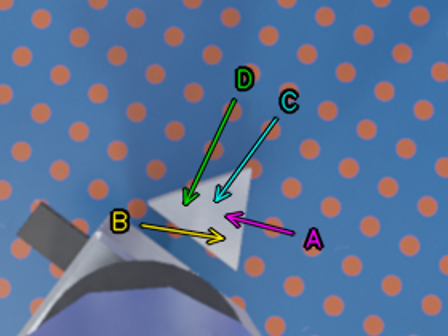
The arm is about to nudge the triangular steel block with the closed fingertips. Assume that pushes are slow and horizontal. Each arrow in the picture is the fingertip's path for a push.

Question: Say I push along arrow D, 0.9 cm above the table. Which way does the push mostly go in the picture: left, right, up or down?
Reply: down

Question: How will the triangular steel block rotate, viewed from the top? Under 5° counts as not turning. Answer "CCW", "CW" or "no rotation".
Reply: CCW
